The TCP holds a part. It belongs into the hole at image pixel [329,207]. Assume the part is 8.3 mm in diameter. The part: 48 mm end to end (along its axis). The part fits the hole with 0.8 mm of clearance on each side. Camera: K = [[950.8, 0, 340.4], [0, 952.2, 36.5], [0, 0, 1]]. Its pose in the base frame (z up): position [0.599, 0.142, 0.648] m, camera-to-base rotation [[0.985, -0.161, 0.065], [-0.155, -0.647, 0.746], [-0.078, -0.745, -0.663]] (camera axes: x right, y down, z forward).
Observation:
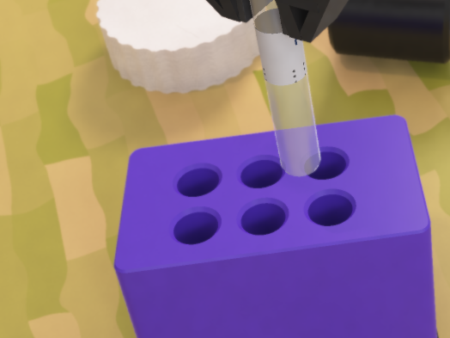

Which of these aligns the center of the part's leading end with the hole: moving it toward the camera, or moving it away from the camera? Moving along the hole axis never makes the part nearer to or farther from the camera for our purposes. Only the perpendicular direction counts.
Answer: Away

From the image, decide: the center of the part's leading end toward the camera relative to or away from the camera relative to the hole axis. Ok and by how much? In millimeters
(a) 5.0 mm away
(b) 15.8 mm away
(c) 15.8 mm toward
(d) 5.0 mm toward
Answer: d

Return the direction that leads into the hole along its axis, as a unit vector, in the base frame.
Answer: [-0.01, -0.14, -0.99]

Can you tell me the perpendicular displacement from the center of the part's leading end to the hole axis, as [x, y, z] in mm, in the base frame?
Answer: [4.8, 4.8, -0.7]

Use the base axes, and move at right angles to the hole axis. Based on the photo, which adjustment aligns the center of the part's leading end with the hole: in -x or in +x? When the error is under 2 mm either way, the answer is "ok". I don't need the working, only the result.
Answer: +x

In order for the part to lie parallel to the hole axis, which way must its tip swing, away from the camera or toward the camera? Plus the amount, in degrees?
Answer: Toward, 1°

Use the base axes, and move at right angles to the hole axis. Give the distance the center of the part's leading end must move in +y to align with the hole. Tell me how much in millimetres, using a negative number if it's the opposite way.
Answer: +4.8
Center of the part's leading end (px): (301,163)
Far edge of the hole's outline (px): (327,191)
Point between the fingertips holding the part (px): (278,17)
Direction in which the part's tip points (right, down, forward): [0.11, 0.82, 0.57]
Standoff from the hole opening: 17.8 mm
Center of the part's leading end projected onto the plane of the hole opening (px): (310,226)
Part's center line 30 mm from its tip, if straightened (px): (283,43)
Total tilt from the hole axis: 2°
